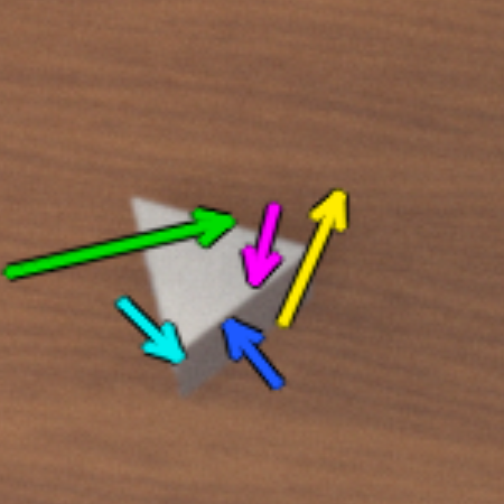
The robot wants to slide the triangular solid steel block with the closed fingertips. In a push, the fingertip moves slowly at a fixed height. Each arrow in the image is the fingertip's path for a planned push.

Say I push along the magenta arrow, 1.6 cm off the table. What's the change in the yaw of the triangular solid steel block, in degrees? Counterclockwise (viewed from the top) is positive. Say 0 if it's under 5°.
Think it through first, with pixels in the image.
The push goes from (274, 207) to (255, 280).
In the image, it goes mostly down.
The center of mass is at (208, 289).
The push's line passes right of the center of mass.
Pushing down, right of the center of mass, turns it clockwise.
Answer: -26
